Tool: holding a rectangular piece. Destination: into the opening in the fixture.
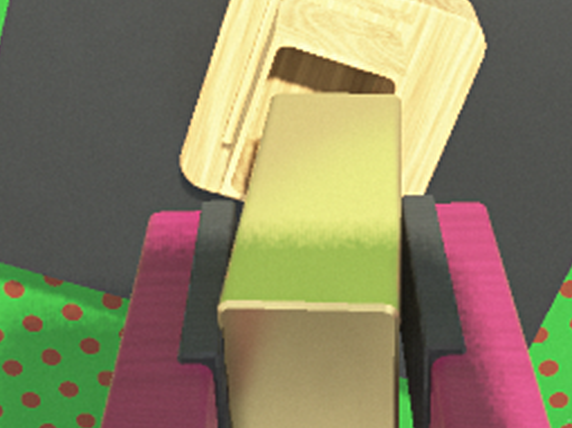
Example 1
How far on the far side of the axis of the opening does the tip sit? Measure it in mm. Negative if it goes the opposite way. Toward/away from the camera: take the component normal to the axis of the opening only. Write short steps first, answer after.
Tip at (337, 169), opening at (311, 136)
Gap along the axis ≈ 11.4 mm
Pushed straight in, it lands at (338, 142)
Its miss has a component of 4.7 px to the far side
Scale that way ≈ 4.52 px/mm
Offset = 4.7 / 4.52 = 1.0 mm
So: 1.0
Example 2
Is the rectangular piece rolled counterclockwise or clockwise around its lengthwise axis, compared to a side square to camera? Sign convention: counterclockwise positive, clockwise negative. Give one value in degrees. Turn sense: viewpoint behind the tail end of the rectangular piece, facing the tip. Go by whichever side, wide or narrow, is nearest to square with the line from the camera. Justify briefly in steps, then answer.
Across its tip, its midline runs from (278, 168) to (397, 170)
Square to the camera, that would run from (278, 162) to (397, 176)
So it's rolled about 7° counterclockwise
So: 7
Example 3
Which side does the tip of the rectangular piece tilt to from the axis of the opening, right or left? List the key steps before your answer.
Tip at (337, 169)
50 mm back along its center line: (316, 358)
If it were straight, that would be at (336, 335)
The difference has a component of 19.2 px left
At about 7.0 px/mm, that's 19.2 / 7.0 = 2.7 mm
Its tail end leans asin(2.7 / 50) = 3° that way, so its tip points right
So: right
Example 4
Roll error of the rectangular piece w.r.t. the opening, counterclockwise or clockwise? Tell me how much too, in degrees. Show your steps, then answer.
Across its tip, its midline runs from (278, 168) to (397, 170)
Matched to the opening, that would run from (280, 150) to (393, 187)
So it's rolled about 20° counterclockwise
So: counterclockwise, 20°
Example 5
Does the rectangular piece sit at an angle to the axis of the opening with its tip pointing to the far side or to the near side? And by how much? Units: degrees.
near side, 5°
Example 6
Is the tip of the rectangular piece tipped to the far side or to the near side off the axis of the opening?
near side
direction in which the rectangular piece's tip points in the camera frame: [0.07, -0.45, 0.89]
